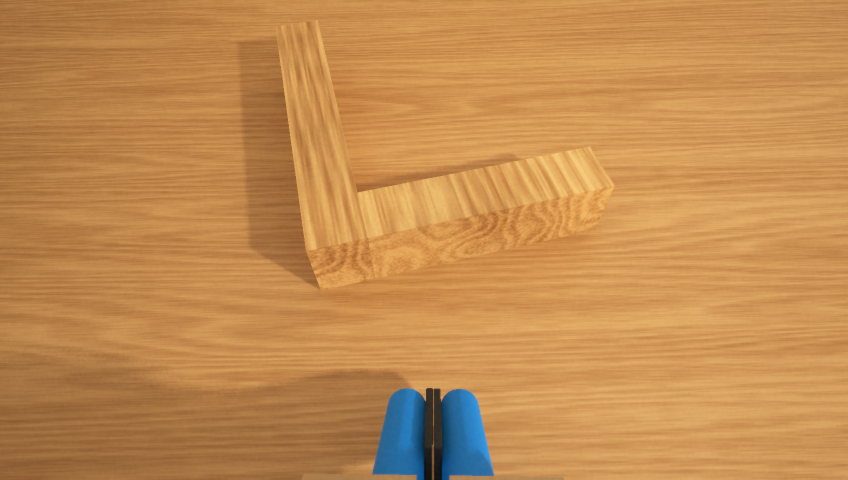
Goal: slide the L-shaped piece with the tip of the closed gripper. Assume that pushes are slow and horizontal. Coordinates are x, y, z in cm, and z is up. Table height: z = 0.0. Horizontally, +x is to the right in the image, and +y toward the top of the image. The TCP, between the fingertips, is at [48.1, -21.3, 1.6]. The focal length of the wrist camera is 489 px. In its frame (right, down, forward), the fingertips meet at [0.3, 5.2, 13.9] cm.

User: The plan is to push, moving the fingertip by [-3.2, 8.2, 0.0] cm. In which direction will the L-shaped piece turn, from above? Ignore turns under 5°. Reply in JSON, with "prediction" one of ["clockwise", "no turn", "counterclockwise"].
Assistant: {"prediction": "clockwise"}

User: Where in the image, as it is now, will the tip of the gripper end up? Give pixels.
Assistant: [346, 200]

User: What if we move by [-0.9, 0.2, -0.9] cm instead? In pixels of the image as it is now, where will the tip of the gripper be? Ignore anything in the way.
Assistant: [404, 421]

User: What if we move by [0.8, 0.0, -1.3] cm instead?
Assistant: [457, 432]
